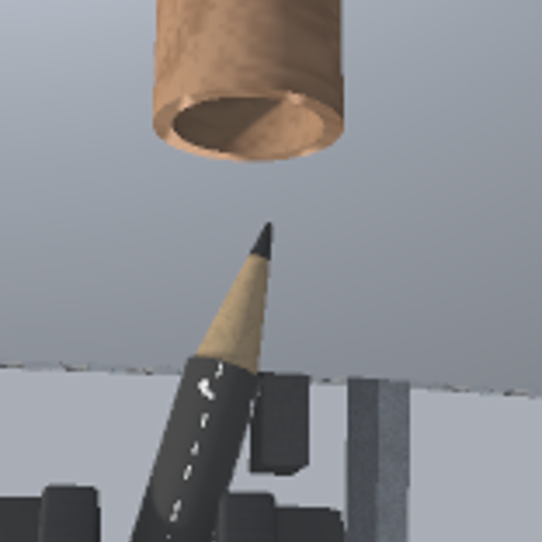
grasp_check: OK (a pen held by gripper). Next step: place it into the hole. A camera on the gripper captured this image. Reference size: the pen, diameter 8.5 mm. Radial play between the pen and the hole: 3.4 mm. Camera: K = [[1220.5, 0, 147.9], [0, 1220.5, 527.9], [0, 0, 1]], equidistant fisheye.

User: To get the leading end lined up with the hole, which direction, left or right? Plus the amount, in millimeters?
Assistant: 2.4 mm left
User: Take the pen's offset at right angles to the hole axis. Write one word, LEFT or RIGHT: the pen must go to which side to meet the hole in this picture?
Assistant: LEFT
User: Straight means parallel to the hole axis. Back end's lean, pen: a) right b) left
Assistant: b
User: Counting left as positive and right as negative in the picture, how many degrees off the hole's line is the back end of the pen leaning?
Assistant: 15°
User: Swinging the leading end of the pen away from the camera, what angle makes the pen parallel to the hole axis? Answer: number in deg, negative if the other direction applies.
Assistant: -2
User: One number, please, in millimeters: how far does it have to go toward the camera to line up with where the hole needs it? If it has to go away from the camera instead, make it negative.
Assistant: +15.1 mm
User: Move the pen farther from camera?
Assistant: No
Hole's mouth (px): (248, 127)
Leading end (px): (269, 224)
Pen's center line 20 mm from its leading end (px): (218, 390)
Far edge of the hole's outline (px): (248, 154)
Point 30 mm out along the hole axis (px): (242, 418)
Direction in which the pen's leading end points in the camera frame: [0.30, -0.95, 0.08]
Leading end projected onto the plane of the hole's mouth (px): (270, 179)
